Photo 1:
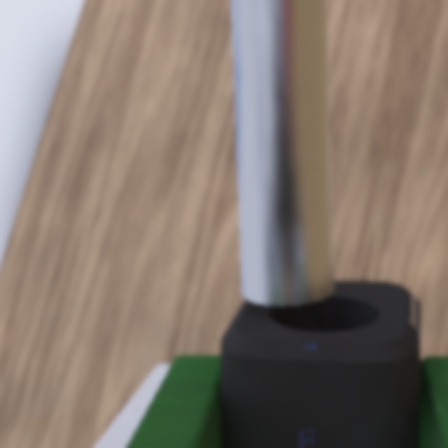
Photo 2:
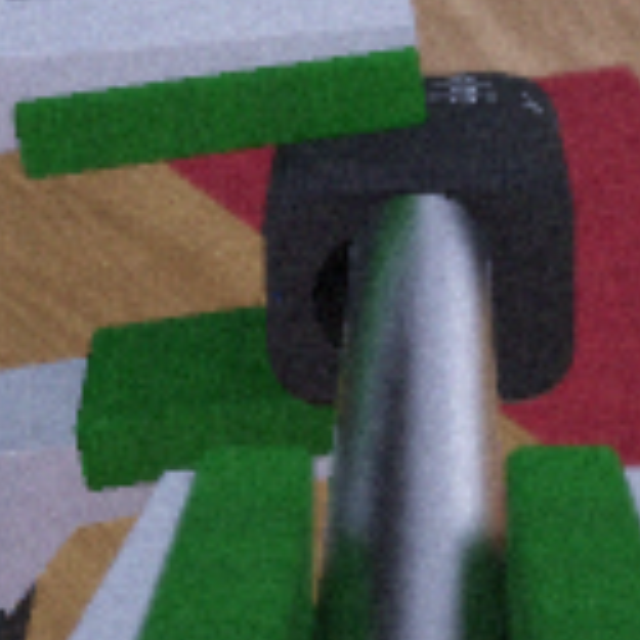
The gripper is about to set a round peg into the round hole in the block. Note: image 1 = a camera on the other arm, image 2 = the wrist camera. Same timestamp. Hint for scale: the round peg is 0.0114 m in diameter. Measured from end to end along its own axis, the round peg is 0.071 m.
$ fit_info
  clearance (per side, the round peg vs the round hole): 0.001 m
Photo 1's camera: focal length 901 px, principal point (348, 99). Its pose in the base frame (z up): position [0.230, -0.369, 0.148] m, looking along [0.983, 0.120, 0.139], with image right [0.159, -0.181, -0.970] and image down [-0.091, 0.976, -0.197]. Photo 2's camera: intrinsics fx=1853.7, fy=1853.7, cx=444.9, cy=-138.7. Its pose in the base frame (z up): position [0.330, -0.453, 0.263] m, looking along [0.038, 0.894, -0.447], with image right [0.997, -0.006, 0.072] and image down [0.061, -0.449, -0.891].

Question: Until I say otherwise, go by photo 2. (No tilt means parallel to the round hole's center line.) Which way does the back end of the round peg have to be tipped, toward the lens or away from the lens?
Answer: Away from the lens
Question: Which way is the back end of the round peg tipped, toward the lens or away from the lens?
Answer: Toward the lens
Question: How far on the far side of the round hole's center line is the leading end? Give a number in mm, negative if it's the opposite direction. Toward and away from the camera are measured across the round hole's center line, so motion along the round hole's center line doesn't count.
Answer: -4.8
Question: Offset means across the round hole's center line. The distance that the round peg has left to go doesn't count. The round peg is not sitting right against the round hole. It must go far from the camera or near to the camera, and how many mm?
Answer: Far from the camera, by 4.8 mm.
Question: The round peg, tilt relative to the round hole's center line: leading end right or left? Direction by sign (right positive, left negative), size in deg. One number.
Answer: 0.9
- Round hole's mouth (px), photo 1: (324, 313)
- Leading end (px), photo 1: (288, 290)
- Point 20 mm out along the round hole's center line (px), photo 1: (325, 149)
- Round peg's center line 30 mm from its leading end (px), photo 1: (280, 47)
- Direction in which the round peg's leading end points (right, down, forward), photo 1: [0.02, 0.99, 0.11]
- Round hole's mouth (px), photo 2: (392, 297)
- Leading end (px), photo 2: (420, 257)
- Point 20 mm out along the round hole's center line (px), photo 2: (389, 436)
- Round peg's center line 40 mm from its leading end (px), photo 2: (414, 559)
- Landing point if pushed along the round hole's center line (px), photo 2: (420, 246)
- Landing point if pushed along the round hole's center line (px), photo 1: (288, 305)
